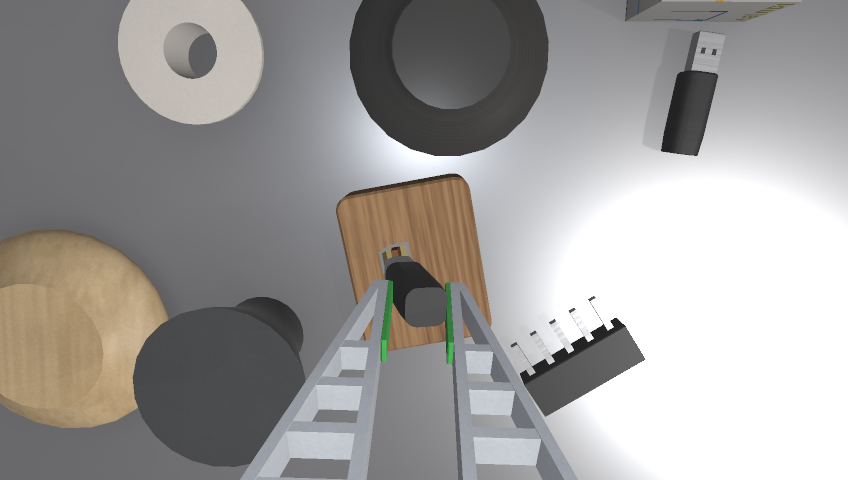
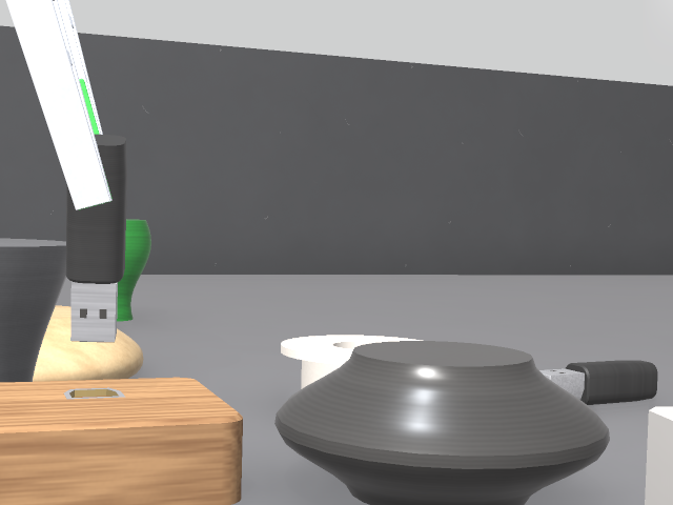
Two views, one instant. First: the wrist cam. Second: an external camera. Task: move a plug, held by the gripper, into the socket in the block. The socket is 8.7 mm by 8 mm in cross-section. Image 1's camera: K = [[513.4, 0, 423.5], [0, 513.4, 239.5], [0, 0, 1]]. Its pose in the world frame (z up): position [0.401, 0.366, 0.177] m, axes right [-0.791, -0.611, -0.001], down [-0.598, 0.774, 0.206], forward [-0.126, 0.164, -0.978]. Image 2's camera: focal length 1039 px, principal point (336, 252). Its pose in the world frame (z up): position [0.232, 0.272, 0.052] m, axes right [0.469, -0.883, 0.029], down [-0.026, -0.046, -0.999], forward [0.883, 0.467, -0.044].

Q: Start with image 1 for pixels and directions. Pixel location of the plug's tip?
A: (396, 268)
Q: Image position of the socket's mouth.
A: (395, 260)
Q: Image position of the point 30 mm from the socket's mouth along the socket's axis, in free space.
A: (389, 287)
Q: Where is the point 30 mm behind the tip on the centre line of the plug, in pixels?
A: (419, 297)
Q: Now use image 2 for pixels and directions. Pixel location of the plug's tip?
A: (94, 335)
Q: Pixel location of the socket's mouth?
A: (93, 393)
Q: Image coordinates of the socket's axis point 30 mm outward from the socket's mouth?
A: (96, 235)
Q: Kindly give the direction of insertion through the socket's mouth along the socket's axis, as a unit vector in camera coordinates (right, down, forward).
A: [-0.03, 1.00, 0.04]
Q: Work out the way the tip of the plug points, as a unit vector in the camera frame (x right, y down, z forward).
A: [-0.08, 0.96, 0.28]
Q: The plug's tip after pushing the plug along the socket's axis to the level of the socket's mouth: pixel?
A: (93, 394)
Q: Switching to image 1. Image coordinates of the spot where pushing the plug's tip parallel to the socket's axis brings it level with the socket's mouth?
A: (398, 259)
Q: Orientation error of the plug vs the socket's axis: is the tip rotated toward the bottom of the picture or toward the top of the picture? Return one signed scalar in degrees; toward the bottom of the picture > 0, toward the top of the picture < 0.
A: 1
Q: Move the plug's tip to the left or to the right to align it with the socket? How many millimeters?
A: Left, 1 mm
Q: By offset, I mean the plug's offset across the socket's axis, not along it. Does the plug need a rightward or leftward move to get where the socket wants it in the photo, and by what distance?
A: Leftward, 1 mm
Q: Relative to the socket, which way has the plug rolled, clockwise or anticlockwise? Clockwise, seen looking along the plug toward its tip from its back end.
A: Clockwise
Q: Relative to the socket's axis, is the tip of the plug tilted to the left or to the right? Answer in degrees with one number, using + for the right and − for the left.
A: -14
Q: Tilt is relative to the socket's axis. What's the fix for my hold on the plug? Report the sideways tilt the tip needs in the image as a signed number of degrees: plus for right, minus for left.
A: 14°
